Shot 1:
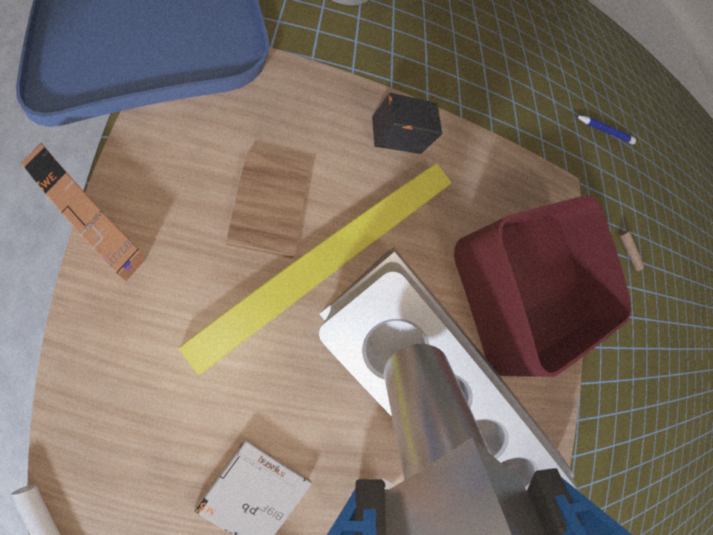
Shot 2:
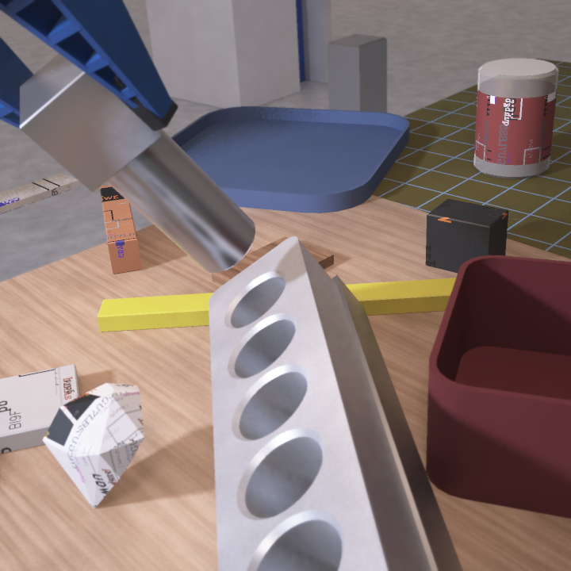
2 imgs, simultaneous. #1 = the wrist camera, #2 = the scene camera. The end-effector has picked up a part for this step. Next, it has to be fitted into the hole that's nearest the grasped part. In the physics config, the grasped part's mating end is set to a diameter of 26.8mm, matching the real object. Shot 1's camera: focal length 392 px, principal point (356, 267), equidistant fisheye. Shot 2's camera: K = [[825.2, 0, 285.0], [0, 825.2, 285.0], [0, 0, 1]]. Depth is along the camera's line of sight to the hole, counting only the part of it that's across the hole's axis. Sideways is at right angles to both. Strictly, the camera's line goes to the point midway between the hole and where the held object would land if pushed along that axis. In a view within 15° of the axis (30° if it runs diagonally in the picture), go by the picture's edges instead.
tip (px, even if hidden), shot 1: (416, 370)
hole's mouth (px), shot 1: (395, 351)
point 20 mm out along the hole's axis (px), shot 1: (396, 368)
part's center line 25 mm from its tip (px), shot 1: (429, 410)
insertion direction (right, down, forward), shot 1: [0.08, -0.17, 0.98]
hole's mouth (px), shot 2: (255, 299)
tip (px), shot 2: (229, 246)
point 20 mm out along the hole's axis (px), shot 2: (224, 265)
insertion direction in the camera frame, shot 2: [0.59, 0.68, 0.43]
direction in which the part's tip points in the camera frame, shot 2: [0.57, 0.55, 0.61]
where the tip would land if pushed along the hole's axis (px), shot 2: (270, 292)
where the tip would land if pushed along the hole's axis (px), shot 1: (412, 346)
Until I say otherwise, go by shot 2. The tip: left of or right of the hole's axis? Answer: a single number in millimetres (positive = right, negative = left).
+6.5
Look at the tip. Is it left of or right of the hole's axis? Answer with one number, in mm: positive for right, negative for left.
+6.5
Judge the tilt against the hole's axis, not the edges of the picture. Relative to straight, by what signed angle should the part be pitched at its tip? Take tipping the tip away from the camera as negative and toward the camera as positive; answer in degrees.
+12°
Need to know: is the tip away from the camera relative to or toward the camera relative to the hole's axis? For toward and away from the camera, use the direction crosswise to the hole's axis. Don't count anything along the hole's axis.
toward
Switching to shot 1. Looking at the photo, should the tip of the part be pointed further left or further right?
It should be pointed further right.
